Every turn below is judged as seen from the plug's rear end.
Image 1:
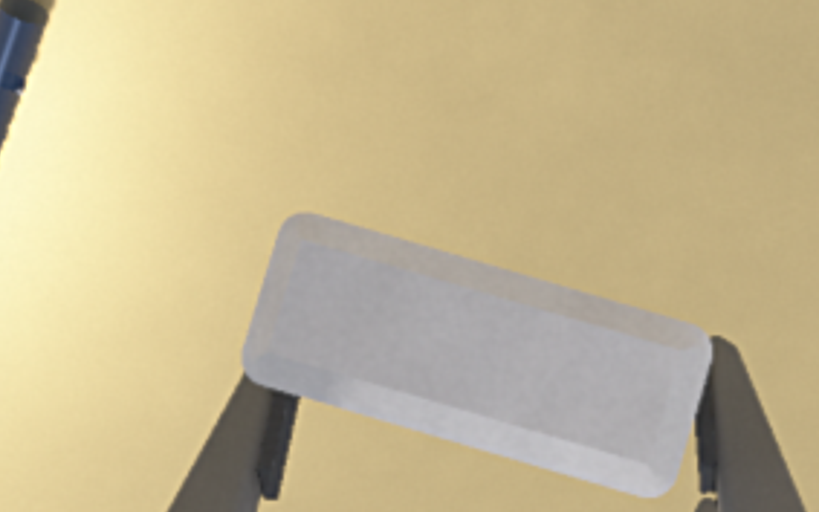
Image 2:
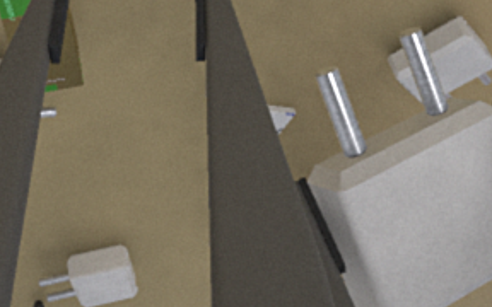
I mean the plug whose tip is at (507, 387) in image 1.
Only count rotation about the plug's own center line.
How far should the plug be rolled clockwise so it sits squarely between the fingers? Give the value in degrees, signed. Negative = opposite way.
-17
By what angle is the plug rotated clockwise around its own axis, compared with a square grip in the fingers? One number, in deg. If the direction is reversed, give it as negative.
+17
